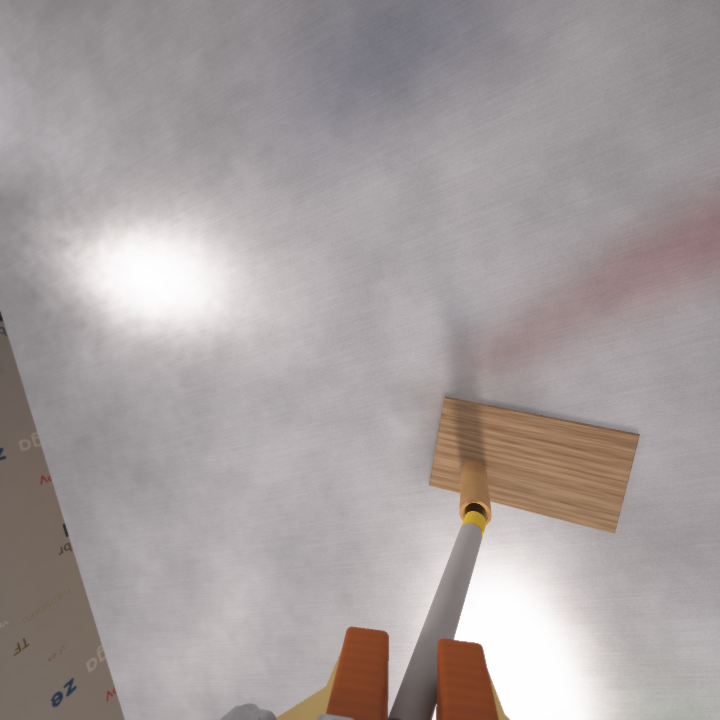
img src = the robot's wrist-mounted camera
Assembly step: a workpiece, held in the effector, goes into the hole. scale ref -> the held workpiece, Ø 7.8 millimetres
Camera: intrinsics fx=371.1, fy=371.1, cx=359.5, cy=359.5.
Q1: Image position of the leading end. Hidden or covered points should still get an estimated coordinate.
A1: (475, 519)
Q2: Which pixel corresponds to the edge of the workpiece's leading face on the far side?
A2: (476, 526)
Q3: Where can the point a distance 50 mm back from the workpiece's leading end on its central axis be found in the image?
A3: (440, 625)
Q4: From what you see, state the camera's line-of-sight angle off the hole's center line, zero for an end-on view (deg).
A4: 27°
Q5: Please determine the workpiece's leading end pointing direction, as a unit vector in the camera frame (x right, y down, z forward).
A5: [0.45, -0.17, 0.88]
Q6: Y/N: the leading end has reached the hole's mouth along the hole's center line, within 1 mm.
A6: no
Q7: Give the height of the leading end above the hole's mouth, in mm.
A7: 4.5 mm
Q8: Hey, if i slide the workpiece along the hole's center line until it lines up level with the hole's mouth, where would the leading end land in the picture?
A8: (475, 513)
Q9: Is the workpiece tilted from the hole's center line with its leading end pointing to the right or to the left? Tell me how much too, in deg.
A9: right, 11°
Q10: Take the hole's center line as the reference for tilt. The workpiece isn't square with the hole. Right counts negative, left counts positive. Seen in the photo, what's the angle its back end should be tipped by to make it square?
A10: -11°
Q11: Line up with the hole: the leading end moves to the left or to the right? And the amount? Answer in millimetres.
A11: left, 0.1 mm
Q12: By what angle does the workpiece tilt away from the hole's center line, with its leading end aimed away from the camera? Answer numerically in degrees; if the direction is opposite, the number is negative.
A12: -4
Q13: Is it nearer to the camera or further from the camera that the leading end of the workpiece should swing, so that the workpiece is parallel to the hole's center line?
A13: further
